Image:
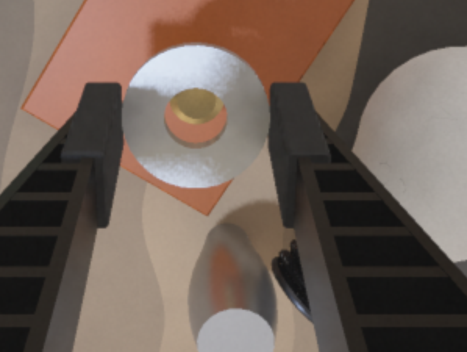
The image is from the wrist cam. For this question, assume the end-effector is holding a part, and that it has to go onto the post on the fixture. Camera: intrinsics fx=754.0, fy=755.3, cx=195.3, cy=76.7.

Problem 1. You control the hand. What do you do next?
It's lined up and straight, so push it straight on.
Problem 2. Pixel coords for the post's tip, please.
x=196, y=100
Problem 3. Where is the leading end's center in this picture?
x=195, y=113
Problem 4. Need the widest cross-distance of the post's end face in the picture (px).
39 px
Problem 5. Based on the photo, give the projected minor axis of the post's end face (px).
37 px
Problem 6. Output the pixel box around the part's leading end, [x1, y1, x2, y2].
[123, 42, 268, 180]
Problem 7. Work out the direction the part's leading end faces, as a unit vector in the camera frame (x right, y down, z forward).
[0.01, -0.25, 0.97]
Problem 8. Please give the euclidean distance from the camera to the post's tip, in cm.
18.3 cm
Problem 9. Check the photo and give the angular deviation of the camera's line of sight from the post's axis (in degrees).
16°
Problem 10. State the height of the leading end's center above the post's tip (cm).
1.08 cm
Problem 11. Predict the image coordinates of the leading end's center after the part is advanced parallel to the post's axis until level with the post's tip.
x=195, y=100
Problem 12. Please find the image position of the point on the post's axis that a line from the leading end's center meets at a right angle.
x=196, y=113
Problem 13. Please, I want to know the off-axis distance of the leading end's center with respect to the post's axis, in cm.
0.02 cm
